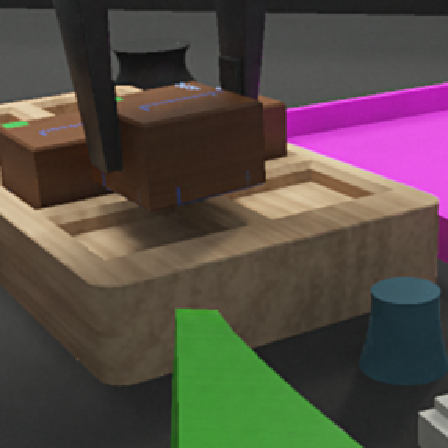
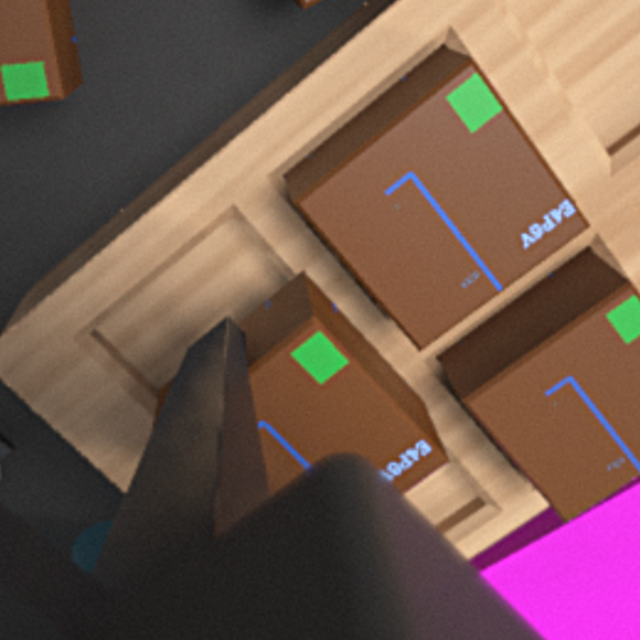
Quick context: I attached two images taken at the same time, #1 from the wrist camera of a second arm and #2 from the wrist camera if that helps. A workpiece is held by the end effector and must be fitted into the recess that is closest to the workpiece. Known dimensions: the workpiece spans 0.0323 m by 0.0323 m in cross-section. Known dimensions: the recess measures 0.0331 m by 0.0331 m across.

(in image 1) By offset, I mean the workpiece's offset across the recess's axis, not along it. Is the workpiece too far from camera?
Yes

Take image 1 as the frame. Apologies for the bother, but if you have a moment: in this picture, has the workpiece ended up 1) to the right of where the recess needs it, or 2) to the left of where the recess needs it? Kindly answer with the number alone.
1

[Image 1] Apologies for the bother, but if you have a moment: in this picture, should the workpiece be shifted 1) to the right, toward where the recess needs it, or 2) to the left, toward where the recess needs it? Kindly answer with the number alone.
2

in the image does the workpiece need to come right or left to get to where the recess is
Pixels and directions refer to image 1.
left
